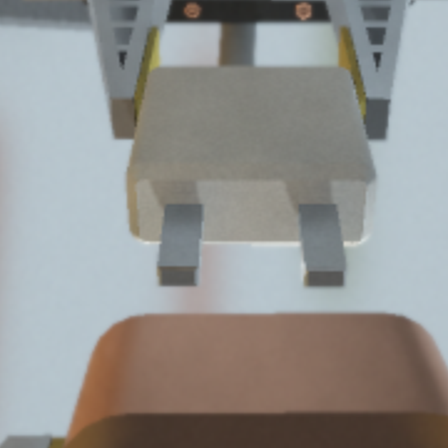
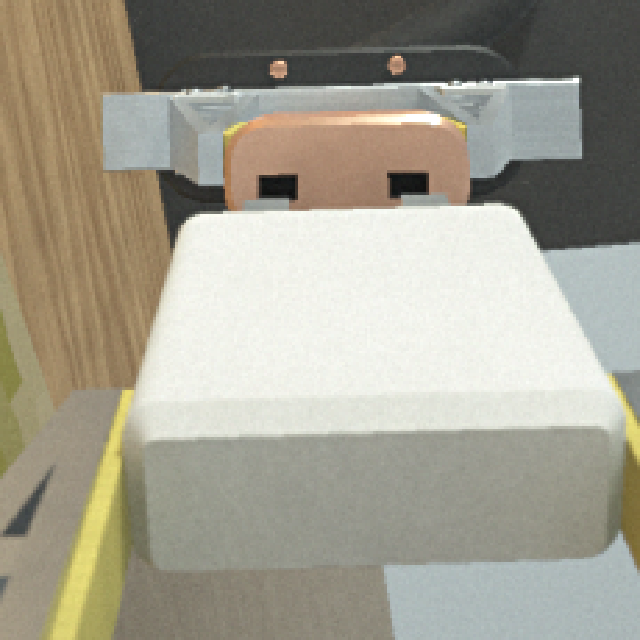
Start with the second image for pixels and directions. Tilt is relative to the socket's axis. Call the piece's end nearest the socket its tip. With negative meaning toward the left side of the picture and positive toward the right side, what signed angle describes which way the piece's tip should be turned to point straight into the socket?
+2°
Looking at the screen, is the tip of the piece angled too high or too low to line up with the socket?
Too high
